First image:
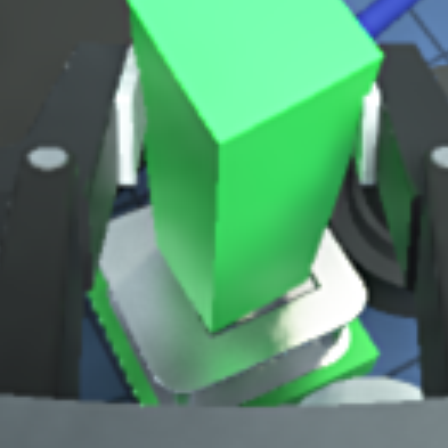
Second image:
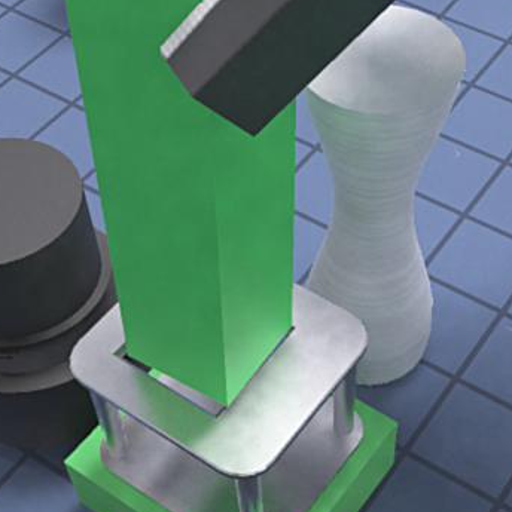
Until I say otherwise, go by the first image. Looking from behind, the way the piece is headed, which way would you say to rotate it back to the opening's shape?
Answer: Clockwise.

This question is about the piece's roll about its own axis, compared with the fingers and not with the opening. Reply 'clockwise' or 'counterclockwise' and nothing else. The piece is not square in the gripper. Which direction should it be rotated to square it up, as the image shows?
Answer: clockwise

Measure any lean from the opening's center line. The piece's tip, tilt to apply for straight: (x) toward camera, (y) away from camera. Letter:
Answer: x

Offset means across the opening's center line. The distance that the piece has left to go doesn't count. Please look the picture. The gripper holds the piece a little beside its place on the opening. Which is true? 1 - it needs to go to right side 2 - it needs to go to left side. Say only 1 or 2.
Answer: 1

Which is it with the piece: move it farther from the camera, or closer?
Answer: Move it farther from the camera, 0.9 mm.

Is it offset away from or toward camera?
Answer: Toward
